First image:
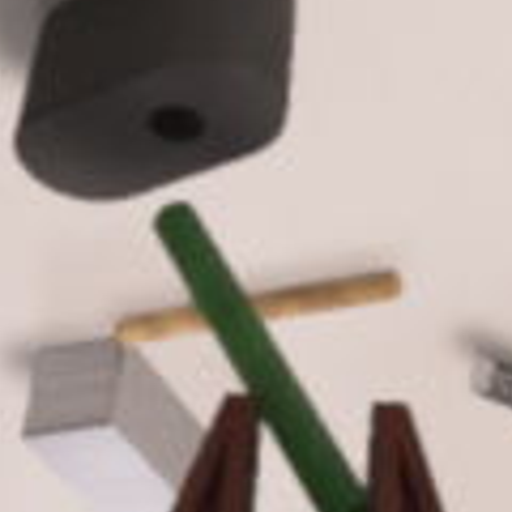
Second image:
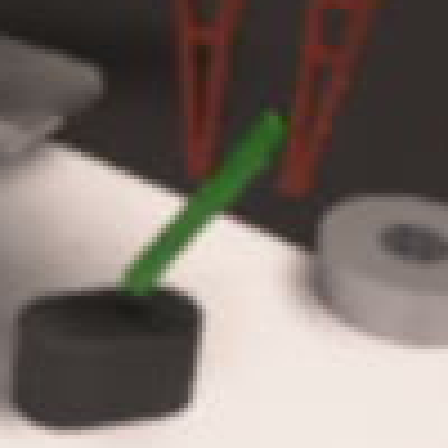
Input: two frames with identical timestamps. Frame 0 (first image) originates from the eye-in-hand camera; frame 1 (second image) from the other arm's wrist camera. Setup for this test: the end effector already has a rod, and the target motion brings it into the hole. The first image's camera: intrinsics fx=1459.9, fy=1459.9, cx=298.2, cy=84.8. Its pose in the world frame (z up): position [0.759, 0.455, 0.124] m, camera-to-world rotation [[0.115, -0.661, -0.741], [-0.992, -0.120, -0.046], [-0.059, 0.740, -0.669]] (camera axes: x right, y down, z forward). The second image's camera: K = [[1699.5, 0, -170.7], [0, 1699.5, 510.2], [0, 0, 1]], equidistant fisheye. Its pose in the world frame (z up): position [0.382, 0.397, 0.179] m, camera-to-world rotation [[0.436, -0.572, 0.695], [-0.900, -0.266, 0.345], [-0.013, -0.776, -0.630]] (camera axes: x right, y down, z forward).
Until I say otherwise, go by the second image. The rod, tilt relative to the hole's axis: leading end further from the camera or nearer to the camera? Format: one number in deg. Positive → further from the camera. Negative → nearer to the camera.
4
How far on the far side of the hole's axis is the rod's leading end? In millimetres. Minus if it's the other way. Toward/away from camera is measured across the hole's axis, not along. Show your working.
The second image: leading end at (131, 286), hole at (134, 309)
The first image: leading end at (169, 212), hole at (177, 124)
Let g be the gap along the axis, d the offset away from the second image's camera, and s the offset to the right in the second image
s ≈ -1.0 mm
In the second image it looks 4.0 mm out along the axis: 0.85 g + 0.53 d = 4.0
In the first image it looks 9.8 mm out along the axis: 0.77 g - 0.61 d - 0.19 s = 9.8
Solving: g = 8.1 mm, d = -5.5 mm
=> -5.5
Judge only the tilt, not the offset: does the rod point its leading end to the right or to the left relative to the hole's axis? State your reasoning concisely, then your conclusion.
Leading end at (131, 286)
30 mm back along its center line: (237, 169)
If it were straight, that would be at (146, 130)
The difference has a component of 94.0 px to the right
At about 6.08 px/mm, that's 94.0 / 6.08 = 15.5 mm
Its tail end leans asin(15.5 / 30) = 31° that way, so its leading end points to the left
=> Left
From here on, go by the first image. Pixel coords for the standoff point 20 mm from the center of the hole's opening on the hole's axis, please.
(154, 270)
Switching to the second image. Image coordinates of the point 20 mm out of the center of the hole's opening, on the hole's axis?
(144, 211)
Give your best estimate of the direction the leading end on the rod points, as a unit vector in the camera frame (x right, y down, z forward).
[-0.48, 0.57, 0.67]
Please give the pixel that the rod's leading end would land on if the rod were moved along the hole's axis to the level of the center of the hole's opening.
(127, 325)
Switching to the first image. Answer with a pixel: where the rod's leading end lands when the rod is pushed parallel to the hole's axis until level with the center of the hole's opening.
(178, 155)
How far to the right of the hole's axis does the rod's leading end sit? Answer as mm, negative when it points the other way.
0.7
